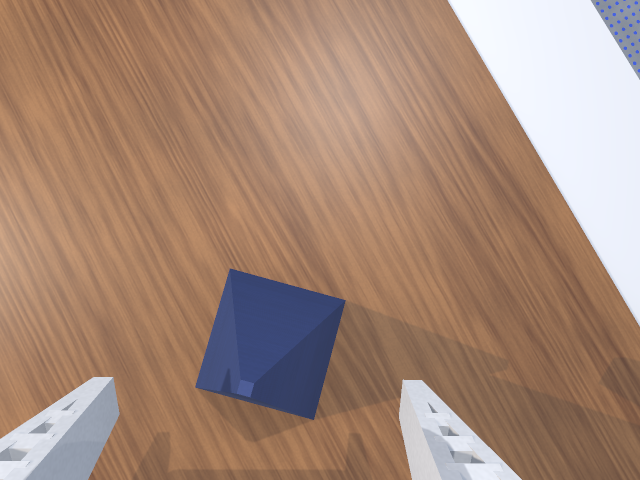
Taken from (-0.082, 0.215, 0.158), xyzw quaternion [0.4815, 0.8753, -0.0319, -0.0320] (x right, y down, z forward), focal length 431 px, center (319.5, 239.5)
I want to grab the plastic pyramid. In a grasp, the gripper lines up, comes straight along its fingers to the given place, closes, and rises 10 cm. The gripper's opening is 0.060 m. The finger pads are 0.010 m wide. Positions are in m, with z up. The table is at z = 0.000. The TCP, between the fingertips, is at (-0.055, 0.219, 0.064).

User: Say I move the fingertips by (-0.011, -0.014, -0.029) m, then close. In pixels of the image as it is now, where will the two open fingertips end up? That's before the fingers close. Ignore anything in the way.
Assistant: (143, 307) and (356, 310)

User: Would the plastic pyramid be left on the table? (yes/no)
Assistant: yes

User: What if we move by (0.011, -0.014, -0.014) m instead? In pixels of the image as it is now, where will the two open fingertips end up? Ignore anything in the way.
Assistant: (68, 389) and (317, 391)

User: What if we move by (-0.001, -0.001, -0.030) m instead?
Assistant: (161, 361) and (375, 363)

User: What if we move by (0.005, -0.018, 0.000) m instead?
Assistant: (31, 369) and (316, 371)

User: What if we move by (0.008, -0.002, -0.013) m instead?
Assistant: (112, 407) and (363, 409)
